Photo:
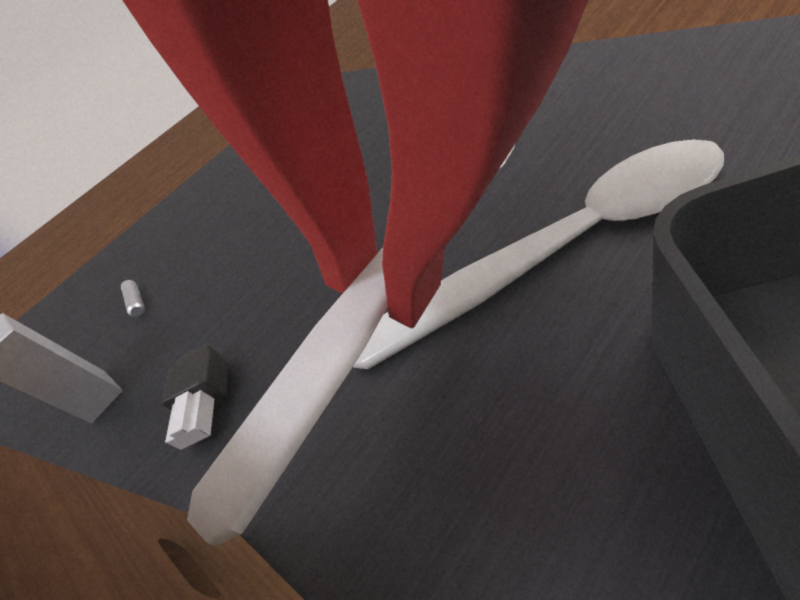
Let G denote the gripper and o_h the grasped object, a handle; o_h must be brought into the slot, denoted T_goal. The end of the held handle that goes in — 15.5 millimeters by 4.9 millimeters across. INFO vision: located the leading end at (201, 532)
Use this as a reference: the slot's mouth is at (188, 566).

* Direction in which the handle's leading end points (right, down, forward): [-0.50, 0.76, -0.40]
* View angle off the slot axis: 74°
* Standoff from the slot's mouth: 4.4 mm
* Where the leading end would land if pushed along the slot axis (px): (184, 556)
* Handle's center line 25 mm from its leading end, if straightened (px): (285, 412)
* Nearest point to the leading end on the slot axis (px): (205, 540)
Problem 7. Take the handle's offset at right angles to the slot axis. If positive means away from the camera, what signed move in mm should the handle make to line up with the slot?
-3.3 mm
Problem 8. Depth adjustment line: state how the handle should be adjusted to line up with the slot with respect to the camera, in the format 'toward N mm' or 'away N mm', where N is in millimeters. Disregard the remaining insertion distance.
toward 3.3 mm
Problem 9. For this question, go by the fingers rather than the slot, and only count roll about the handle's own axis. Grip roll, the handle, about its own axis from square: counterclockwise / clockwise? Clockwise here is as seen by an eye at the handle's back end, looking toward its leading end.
Clockwise
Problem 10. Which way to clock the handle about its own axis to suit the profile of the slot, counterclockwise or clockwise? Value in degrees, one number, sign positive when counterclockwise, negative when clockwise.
+1
